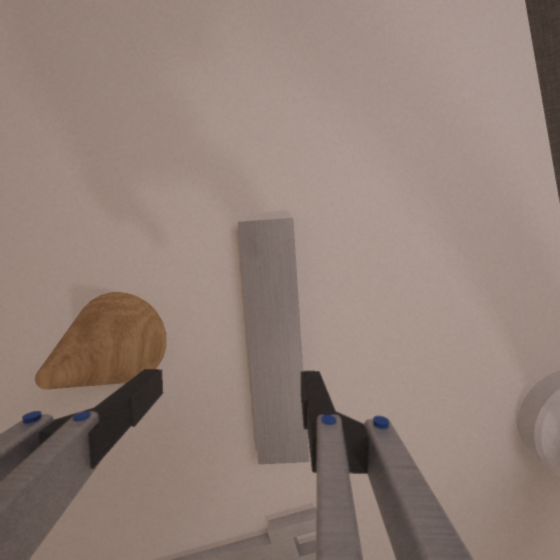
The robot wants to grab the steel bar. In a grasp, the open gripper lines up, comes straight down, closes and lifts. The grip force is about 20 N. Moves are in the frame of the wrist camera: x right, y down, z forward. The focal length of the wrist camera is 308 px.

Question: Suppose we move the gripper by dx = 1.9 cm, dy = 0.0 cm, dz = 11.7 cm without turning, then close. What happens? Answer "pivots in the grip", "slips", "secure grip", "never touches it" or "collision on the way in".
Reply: secure grip
